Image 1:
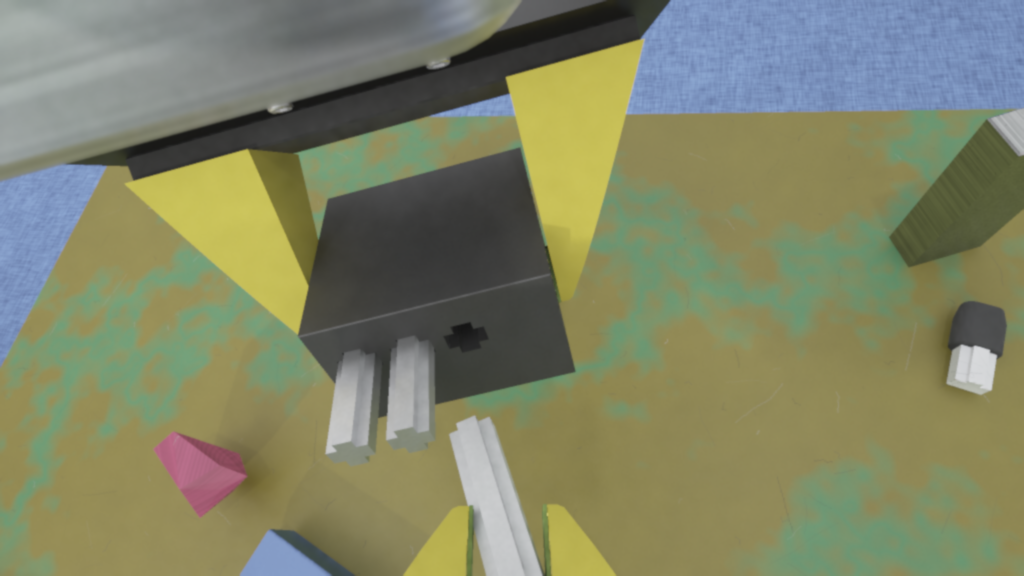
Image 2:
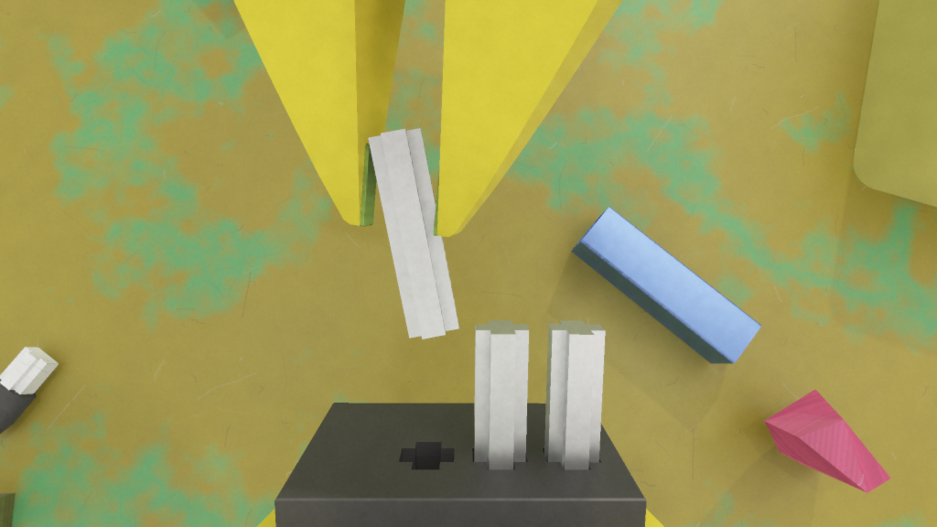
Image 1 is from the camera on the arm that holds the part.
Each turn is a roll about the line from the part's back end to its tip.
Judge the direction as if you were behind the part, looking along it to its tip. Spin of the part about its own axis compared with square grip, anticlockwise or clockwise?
Anticlockwise
